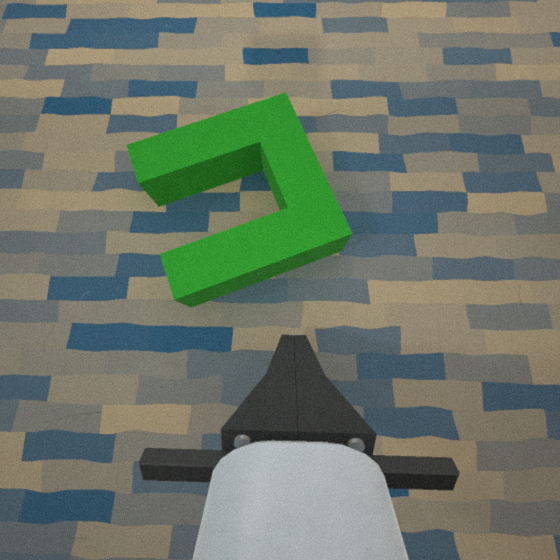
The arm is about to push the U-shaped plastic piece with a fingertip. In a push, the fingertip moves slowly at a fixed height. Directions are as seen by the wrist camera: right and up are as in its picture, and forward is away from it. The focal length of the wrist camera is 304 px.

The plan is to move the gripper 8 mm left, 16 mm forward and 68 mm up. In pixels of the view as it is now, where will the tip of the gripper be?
(279, 221)

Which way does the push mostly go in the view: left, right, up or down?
up

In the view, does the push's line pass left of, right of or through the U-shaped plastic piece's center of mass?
Right of it

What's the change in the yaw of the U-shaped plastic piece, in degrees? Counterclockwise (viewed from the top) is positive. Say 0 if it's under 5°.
8

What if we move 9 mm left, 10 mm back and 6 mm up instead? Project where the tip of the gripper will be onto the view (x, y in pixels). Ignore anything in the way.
(276, 335)

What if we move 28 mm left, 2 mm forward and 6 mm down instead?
(241, 353)

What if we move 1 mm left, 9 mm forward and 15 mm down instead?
(290, 366)

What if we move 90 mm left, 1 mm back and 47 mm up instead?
(126, 254)

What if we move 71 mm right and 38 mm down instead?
(425, 414)
